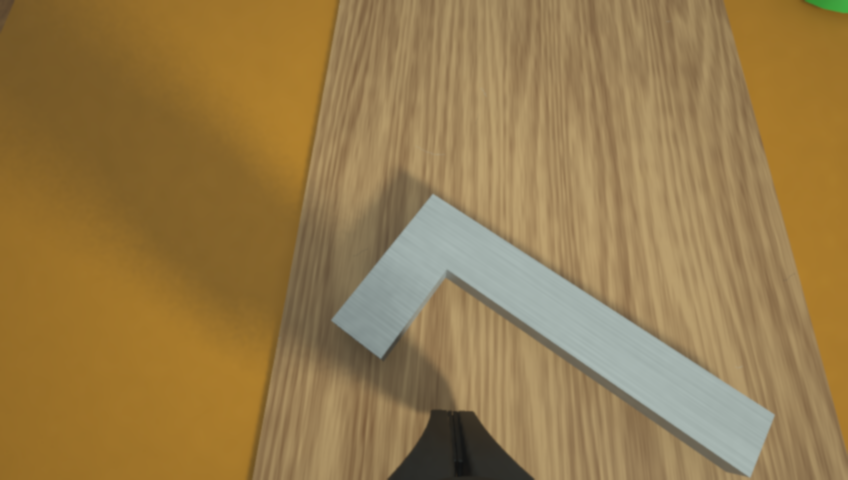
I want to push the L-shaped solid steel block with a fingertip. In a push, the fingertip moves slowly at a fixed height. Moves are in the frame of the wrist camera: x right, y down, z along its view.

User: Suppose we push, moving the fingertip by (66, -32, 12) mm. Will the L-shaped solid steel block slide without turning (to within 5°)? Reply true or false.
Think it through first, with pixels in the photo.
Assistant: The push goes from (452, 419) to (618, 324).
In the photo, it goes mostly right.
The center of mass is at (527, 316).
The push's line passes below the center of mass.
Pushing right, below the center of mass, turns it counterclockwise.
Answer: false
